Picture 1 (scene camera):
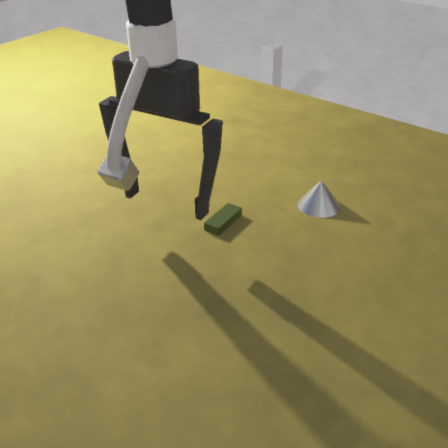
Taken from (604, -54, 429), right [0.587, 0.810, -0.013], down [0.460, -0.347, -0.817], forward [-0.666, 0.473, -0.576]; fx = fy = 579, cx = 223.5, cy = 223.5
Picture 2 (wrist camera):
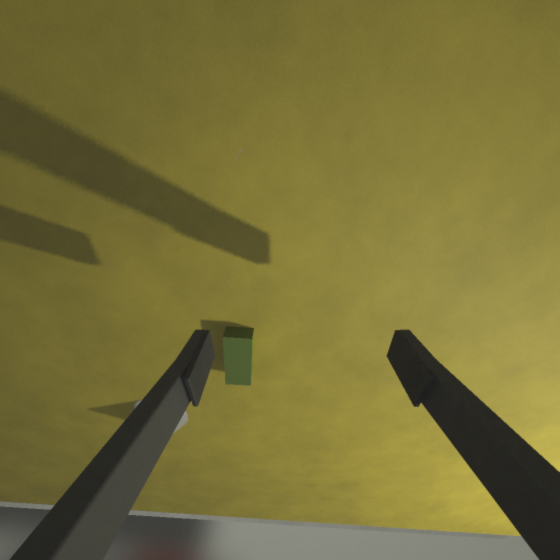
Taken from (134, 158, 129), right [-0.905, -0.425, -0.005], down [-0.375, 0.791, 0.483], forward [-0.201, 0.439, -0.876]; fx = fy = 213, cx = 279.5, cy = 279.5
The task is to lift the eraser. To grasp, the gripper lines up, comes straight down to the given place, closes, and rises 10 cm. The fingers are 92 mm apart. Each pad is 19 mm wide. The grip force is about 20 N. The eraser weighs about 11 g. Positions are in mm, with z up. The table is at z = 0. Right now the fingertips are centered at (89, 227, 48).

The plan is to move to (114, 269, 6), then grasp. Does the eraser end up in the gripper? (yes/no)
yes

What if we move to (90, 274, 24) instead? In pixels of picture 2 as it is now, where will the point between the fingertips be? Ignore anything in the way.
(267, 360)

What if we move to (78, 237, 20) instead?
(306, 326)

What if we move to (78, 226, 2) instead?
(311, 298)

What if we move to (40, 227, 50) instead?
(380, 373)

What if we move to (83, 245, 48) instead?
(296, 367)

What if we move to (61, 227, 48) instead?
(347, 359)

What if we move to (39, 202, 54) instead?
(419, 350)
